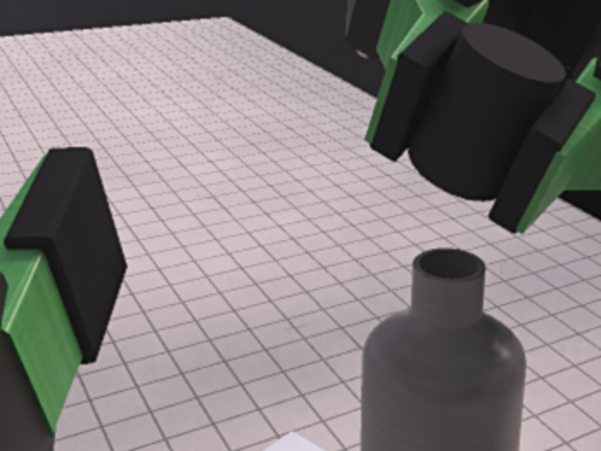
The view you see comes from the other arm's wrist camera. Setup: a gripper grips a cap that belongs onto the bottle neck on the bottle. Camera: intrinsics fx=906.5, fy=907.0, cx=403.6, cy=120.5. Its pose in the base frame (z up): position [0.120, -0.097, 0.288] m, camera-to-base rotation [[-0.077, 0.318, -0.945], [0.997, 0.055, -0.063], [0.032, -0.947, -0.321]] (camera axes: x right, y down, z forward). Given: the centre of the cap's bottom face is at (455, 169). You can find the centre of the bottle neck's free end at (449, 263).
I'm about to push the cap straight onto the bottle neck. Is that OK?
Not yet. Swing the cap's tail end 20° left and 8° farther from the camera, pivoting on its leading end. Then push it straight on.
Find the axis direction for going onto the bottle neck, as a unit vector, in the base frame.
[0.00, 0.00, -1.00]
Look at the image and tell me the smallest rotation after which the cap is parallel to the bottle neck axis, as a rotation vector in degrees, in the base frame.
[21, -7, 0]
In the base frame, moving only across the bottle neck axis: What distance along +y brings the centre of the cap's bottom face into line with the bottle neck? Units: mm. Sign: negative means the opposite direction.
-0.3
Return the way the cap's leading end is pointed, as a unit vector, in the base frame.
[-0.13, -0.35, -0.93]
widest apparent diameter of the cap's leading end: 105 px
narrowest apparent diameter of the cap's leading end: 48 px
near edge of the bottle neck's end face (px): (448, 281)
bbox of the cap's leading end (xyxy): [407, 139, 503, 202]
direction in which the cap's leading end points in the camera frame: [-0.37, 0.82, 0.44]
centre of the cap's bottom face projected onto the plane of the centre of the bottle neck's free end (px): (450, 262)
